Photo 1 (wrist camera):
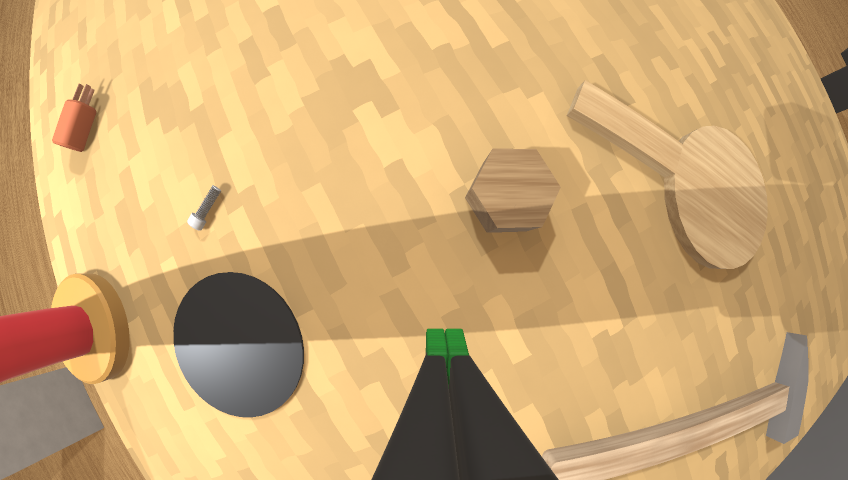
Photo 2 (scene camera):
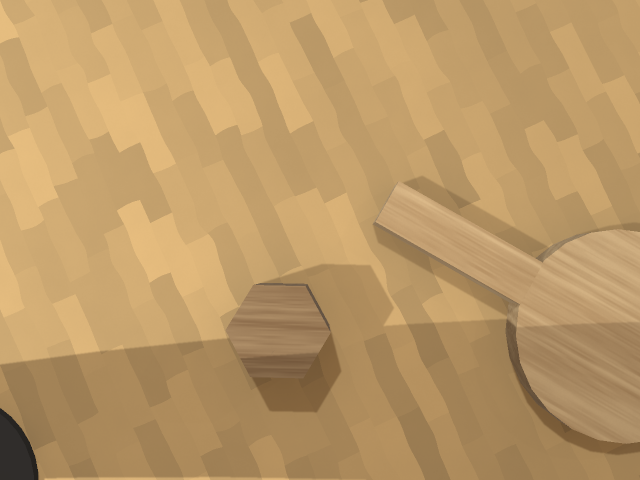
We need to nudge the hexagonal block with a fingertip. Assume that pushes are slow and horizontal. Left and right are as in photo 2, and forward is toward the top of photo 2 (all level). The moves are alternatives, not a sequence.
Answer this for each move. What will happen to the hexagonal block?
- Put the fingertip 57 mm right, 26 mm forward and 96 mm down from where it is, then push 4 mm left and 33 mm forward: It slides along with almost no turn.
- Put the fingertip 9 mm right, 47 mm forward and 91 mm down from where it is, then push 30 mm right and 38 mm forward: It slides, and turns clockwise by about 40° (seen from above).
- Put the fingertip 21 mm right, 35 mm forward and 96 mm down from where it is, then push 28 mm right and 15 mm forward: It slides, and turns counterclockwise by about 25° (seen from above).
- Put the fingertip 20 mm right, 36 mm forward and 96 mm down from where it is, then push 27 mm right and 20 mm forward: It slides, and turns counterclockwise by about 15° (seen from above).
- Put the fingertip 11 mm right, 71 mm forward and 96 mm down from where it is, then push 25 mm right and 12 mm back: It slides, and turns counterclockwise by about 20° (seen from above).
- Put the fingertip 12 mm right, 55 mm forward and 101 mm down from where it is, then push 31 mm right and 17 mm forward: It slides, and turns clockwise by about 25° (seen from above).
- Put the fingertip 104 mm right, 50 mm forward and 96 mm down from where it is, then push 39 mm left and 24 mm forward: It slides, and turns counterclockwise by about 25° (seen from above).
